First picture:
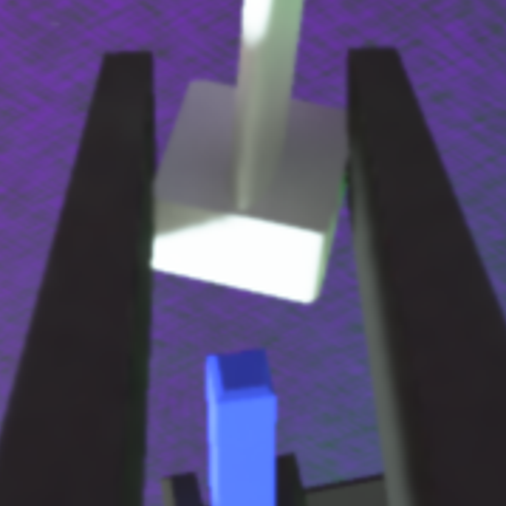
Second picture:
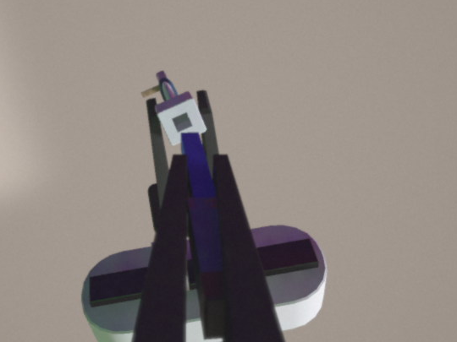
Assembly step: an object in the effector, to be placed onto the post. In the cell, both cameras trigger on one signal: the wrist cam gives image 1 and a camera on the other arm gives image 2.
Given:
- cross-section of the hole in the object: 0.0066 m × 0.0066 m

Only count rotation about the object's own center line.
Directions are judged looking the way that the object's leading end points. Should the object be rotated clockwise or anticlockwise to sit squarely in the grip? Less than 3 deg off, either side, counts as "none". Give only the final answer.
Anticlockwise

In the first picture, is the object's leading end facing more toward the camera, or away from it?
Away

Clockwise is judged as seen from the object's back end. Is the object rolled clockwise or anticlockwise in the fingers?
Clockwise

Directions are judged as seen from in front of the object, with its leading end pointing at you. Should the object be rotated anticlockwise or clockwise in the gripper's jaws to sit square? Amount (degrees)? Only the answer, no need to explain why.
Clockwise, 14 deg
